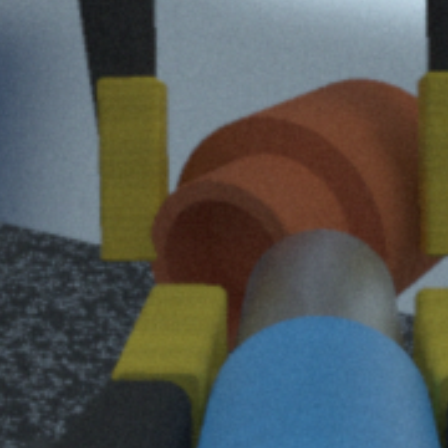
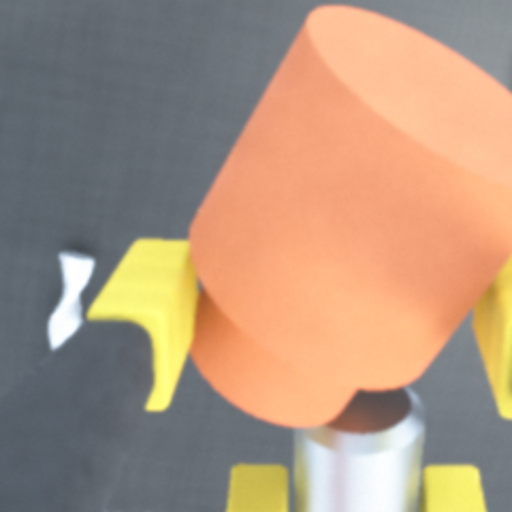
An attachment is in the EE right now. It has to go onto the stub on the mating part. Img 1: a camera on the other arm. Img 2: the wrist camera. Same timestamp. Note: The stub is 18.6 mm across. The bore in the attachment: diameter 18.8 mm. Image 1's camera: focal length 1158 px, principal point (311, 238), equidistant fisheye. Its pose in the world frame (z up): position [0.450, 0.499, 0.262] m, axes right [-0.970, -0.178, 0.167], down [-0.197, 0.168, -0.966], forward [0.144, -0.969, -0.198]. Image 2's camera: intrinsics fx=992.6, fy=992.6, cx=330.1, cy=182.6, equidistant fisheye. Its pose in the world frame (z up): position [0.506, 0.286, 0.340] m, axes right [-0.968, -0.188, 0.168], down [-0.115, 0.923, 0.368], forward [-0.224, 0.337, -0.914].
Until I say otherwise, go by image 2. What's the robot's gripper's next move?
Swing the attachment's rear end 28° left and 4° away from the camera, pivoting on its leading end. Shift the attachment 13.0 mm right and 1.2 mm away from the camera. Then guide it straight on.
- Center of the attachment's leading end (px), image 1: (222, 267)
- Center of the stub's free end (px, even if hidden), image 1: (320, 296)
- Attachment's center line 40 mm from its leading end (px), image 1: (355, 190)
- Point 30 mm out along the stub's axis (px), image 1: (321, 234)
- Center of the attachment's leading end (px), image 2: (266, 358)
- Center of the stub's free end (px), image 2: (360, 401)
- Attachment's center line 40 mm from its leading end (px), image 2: (422, 123)
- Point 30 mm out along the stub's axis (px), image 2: (368, 211)
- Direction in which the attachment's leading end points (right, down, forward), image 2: [-0.48, 0.76, 0.43]
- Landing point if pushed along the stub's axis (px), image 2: (267, 405)
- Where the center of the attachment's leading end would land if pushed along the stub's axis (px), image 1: (217, 286)

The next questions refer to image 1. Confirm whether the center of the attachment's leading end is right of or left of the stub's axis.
Left

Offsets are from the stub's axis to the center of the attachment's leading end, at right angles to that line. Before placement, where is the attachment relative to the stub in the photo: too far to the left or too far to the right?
It's too far to the left.

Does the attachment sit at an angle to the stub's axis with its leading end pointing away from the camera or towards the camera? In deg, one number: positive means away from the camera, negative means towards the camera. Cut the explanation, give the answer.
8
